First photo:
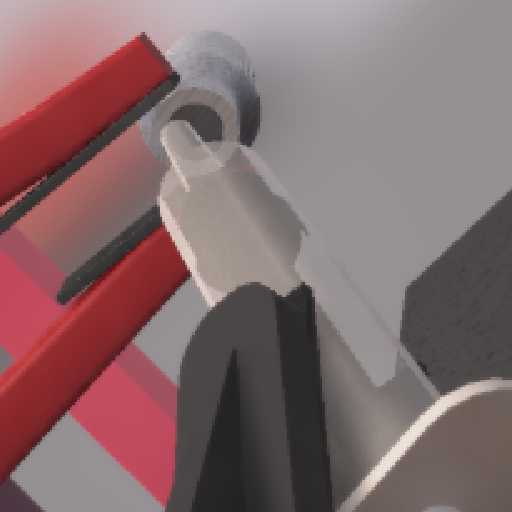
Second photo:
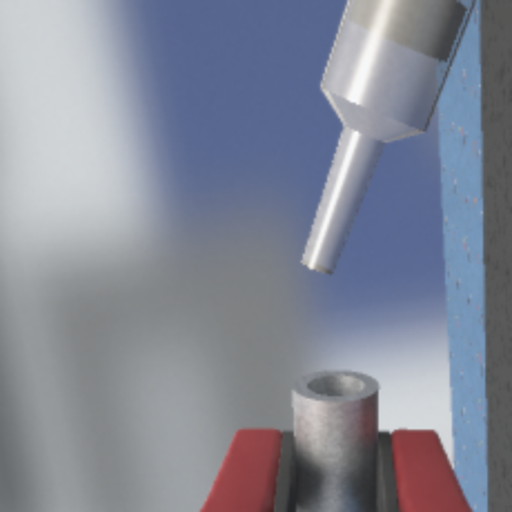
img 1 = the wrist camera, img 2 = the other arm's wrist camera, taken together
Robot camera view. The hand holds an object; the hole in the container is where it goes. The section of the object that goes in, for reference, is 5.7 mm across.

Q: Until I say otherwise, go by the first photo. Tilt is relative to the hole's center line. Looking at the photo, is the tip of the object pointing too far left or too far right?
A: It's pointing too far left.
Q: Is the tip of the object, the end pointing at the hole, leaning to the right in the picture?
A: No
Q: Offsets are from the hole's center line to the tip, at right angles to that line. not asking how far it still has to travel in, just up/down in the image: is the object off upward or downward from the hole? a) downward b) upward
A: b
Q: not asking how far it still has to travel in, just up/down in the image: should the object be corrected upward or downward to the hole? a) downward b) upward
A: a
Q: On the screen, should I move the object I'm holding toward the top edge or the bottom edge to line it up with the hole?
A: bottom
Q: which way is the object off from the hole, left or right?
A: left
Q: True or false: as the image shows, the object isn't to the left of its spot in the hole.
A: False
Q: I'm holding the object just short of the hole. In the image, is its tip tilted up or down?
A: Up
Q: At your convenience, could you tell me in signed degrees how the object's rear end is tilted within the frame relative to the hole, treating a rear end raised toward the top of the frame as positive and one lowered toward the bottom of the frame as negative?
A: -14.3°
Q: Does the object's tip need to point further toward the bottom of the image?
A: Yes
